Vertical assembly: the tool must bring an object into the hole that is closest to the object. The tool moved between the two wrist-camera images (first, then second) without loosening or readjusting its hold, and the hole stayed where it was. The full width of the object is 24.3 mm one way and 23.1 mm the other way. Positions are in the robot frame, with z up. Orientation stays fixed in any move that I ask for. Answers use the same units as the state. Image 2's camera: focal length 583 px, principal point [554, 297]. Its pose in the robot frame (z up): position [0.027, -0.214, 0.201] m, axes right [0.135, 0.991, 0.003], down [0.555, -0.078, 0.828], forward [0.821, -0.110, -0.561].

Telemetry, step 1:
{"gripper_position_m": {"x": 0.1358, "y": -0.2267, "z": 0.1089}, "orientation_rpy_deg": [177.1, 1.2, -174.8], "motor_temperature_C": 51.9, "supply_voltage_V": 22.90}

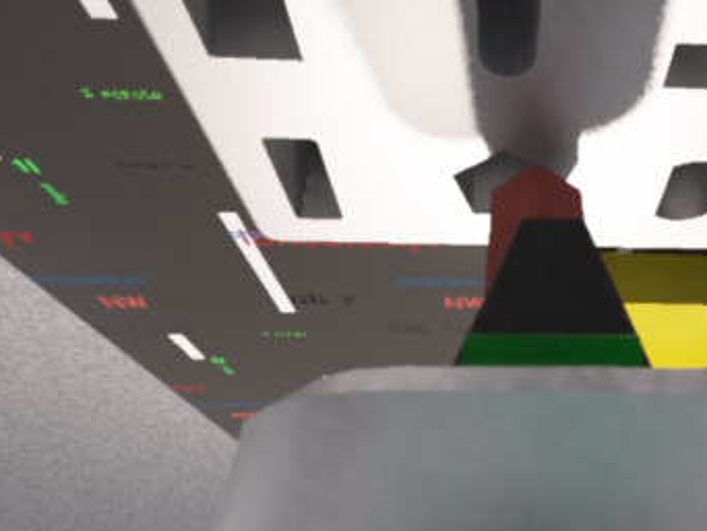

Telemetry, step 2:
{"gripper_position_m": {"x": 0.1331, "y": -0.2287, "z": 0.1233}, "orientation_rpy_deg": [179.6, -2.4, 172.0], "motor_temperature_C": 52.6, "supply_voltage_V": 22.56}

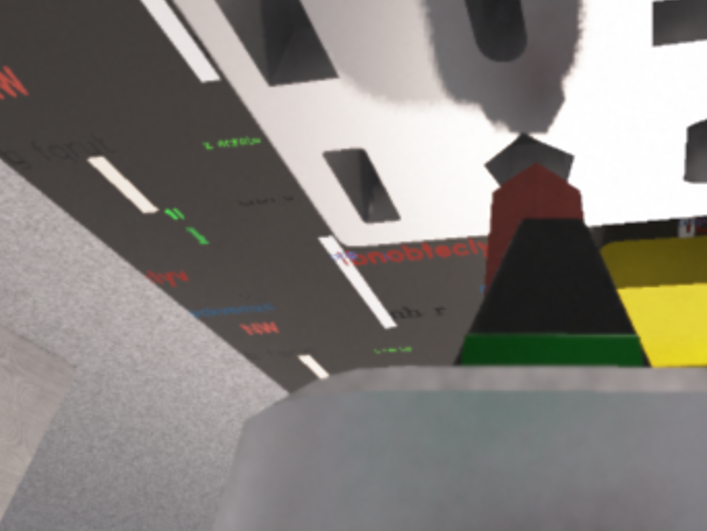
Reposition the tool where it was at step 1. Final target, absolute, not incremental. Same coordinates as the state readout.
{"x": 0.1358, "y": -0.2267, "z": 0.1089}
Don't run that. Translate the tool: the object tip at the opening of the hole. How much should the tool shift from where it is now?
{"x": 0.0075, "y": -0.0032, "z": -0.0198}
